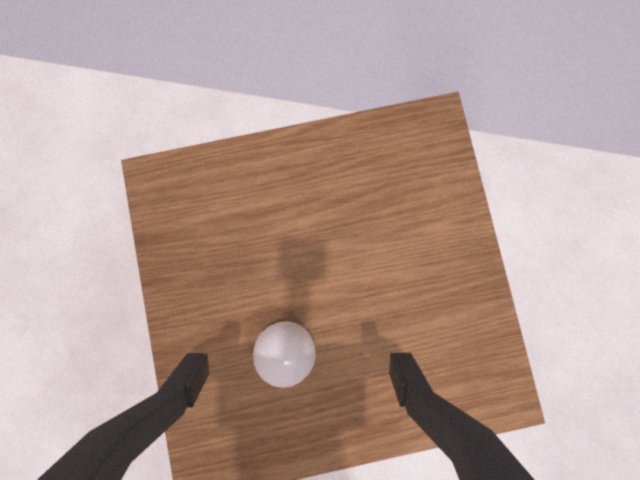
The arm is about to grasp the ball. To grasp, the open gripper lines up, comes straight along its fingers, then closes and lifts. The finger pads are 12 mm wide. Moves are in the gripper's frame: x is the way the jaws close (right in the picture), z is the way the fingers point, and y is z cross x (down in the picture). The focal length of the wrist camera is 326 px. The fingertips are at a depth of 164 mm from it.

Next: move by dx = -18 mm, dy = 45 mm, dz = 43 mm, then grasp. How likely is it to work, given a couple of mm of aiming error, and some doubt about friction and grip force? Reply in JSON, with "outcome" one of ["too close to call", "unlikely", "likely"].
{"outcome": "unlikely"}

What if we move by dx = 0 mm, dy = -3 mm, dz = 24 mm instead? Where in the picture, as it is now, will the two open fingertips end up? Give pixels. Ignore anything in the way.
[222, 333] and [380, 333]

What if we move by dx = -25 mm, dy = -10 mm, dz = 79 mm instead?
[208, 283] and [333, 283]

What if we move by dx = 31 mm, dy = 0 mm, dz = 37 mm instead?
[278, 325] and [426, 325]

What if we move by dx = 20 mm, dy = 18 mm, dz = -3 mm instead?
[249, 396] and [427, 396]

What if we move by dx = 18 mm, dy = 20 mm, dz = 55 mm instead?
[263, 339] and [396, 338]

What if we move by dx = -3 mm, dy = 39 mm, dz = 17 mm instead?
[219, 402] and [375, 401]

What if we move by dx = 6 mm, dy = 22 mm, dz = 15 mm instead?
[232, 381] and [393, 380]
